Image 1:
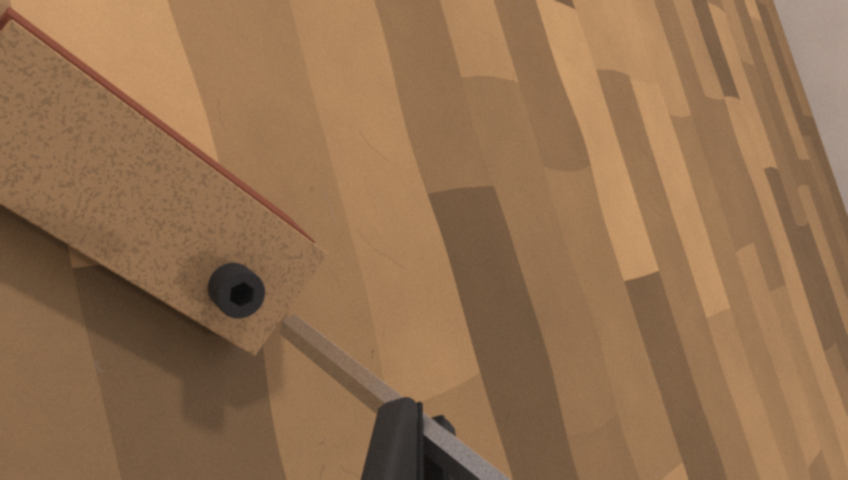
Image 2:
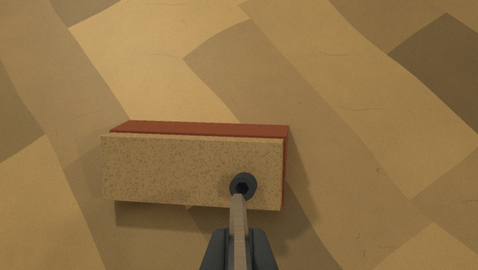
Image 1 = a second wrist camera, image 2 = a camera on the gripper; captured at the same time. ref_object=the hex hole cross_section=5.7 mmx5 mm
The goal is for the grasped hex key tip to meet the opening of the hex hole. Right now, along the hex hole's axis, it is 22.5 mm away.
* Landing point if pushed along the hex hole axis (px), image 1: (253, 293)
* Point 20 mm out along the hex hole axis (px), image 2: (233, 201)
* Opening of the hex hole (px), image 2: (242, 188)
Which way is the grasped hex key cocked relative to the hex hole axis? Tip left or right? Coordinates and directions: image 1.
Left
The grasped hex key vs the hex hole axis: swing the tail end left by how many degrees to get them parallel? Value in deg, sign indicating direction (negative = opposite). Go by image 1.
8
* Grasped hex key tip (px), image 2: (237, 199)
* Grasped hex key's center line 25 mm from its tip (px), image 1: (362, 383)
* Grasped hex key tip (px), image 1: (290, 326)
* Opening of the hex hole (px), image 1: (241, 295)
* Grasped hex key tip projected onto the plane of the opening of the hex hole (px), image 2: (246, 185)
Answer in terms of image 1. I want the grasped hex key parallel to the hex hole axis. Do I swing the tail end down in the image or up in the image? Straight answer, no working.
Up
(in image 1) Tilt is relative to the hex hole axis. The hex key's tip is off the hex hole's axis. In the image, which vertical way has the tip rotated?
Up
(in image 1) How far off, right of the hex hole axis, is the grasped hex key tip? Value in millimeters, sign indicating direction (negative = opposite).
2.5
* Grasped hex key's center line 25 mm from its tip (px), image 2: (238, 221)
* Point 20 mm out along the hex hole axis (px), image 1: (273, 324)
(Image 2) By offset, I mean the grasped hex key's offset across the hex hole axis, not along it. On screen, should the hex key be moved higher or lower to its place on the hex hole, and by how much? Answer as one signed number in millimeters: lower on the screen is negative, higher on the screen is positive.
-1.5 mm
